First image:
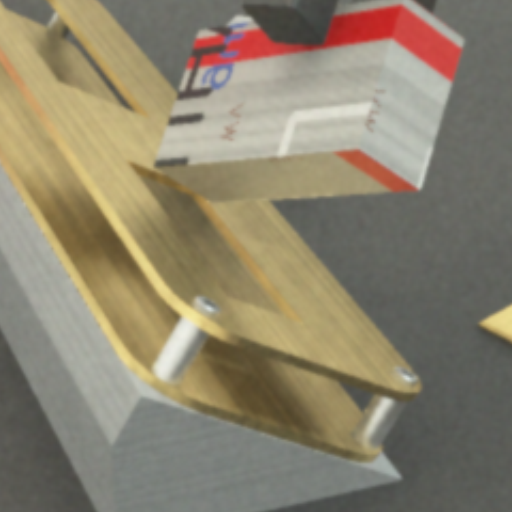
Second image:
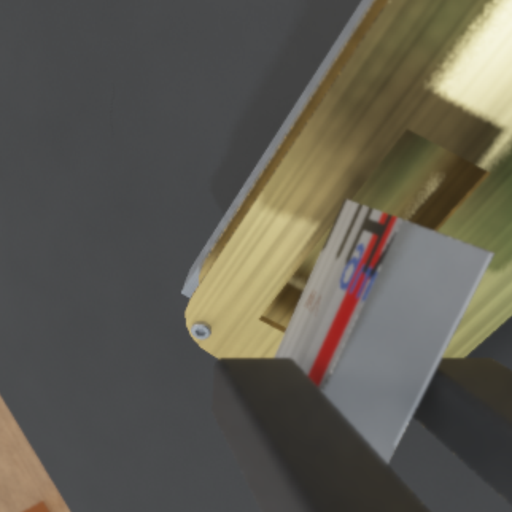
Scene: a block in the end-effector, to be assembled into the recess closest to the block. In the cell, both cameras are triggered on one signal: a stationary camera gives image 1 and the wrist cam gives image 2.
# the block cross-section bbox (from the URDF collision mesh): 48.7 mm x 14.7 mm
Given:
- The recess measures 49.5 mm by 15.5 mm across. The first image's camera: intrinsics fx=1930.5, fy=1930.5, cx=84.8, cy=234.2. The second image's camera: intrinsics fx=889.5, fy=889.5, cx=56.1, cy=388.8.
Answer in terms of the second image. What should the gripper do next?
Swing the block's back end 19° to the left and 29° further from the camera, pivoting on its leading end. Roll it 5° clockwise, as seen from its back end. Shift the block 3 mm to the right and 8 mm nearer to the camera. Then push it straight in.

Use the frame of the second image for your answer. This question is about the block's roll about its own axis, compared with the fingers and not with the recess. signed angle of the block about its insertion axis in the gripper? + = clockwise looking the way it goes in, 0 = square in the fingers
+19°

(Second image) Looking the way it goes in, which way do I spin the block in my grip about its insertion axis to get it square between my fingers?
Counterclockwise
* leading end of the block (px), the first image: (279, 178)
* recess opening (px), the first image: (210, 237)
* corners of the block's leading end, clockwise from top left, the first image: (152, 167), (357, 149), (420, 190), (213, 203)
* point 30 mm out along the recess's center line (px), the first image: (299, 85)
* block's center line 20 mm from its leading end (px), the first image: (314, 69)
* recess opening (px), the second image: (361, 254)
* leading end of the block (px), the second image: (323, 343)
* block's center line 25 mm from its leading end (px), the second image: (370, 386)
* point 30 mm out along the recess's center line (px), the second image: (340, 365)
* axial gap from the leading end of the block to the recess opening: 16 mm
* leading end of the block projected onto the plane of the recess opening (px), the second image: (335, 286)
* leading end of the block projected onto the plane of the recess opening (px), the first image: (230, 262)

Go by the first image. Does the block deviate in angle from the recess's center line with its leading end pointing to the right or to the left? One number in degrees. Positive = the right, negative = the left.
12

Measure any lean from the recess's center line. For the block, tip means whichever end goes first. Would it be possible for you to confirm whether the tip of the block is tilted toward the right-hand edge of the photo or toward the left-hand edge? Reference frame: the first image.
It is tilted toward the right-hand edge.
